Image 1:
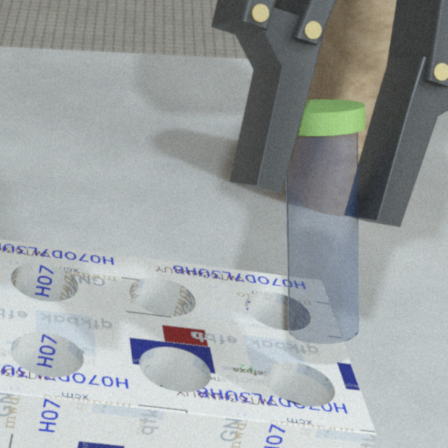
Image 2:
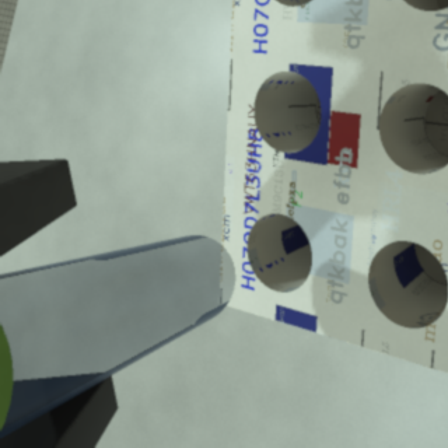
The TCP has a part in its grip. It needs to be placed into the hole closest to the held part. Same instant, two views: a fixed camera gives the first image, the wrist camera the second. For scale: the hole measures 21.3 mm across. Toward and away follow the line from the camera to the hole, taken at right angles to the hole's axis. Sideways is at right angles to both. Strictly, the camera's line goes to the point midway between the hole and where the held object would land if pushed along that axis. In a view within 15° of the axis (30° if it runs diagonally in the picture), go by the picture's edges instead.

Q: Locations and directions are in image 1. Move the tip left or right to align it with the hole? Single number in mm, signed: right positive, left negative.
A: -2
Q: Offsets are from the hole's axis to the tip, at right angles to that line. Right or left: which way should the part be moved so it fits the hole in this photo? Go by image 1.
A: left
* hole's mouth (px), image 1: [299, 383]
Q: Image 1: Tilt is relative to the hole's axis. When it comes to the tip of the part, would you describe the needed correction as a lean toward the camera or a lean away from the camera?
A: Away
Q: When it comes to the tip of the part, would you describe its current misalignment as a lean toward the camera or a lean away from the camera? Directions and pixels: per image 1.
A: Toward
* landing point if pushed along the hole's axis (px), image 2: [262, 249]
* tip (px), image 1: [323, 334]
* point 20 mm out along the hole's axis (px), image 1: [317, 328]
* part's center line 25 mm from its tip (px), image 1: [322, 248]
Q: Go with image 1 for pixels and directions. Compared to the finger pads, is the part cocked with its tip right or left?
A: right
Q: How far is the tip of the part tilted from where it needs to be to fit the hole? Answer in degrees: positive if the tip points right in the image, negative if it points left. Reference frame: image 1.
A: +17°
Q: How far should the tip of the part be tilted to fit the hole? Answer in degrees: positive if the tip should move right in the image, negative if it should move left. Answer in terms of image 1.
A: -17°
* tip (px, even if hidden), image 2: [195, 278]
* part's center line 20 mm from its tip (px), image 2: [138, 299]
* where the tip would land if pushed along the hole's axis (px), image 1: [303, 395]
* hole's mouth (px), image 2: [278, 253]
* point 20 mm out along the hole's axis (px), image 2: [220, 279]
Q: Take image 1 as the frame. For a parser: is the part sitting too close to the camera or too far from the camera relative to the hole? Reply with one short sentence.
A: It is too close to the camera.
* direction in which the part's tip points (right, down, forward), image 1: [0.05, 0.97, 0.23]
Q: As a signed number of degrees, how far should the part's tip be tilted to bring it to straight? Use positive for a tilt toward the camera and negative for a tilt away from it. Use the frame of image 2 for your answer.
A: +21°
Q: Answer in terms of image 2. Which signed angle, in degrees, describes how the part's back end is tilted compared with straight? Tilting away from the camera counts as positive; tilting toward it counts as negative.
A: -21°
